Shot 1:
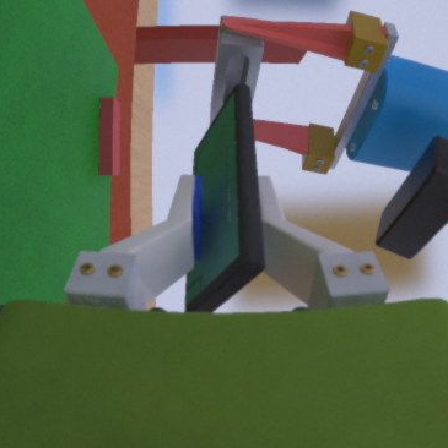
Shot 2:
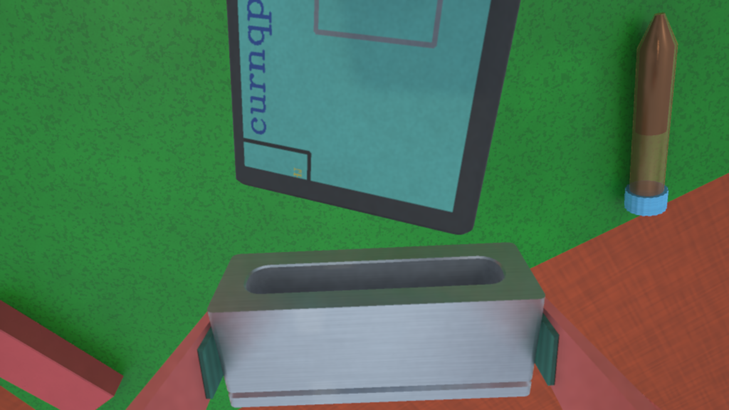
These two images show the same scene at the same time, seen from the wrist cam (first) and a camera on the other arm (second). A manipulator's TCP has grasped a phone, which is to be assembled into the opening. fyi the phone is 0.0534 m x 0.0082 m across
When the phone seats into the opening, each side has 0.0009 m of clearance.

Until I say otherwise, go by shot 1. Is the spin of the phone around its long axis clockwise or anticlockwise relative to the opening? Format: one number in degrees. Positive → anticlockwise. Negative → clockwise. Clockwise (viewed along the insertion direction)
-21

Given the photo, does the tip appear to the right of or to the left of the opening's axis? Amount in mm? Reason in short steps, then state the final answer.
Tip at (220, 122), opening at (233, 96)
Gap along the axis ≈ 14.6 mm
Pushed straight in, it lands at (220, 102)
Its miss has a component of 12.4 px to the left
Scale that way ≈ 1.88 px/mm
Offset = 12.4 / 1.88 = 6.6 mm
=> 6.6 mm left

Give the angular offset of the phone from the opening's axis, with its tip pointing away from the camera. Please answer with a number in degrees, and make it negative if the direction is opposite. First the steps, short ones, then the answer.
If it were straight, the phone would be seen about 47° from end-on
It's seen about 40° from end-on
Its back end leans 47 - 40 = 7° nearer to the camera, so its tip points further from the camera
=> 7

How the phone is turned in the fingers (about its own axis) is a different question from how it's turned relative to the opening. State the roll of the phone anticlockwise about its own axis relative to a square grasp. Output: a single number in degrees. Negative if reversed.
-26

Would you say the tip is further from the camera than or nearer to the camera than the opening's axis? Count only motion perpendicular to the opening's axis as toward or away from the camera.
Further

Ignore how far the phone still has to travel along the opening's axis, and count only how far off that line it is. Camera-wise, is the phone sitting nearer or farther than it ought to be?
farther

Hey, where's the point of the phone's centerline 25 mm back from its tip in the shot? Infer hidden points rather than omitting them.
(219, 156)

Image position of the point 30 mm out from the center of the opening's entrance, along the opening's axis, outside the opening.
(233, 139)

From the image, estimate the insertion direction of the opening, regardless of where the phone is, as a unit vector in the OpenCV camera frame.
[-0.03, -0.77, 0.64]

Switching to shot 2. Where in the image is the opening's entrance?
(374, 274)

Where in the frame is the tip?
(347, 202)

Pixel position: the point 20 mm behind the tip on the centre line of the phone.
(353, 109)

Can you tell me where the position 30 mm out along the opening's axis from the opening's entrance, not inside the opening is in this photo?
(368, 140)

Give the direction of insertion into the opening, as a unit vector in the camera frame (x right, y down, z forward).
[0.05, 0.90, 0.44]

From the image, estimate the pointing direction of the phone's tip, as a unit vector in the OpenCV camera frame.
[-0.08, 0.90, 0.43]

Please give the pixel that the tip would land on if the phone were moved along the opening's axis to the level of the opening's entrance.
(351, 259)

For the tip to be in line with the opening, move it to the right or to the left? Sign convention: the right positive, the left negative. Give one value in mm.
4.8

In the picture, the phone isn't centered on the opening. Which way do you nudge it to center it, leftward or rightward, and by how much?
Rightward, 4.8 mm

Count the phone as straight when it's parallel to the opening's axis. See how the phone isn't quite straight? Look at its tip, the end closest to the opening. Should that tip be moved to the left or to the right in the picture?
Right

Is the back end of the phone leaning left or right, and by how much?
Right, 7°
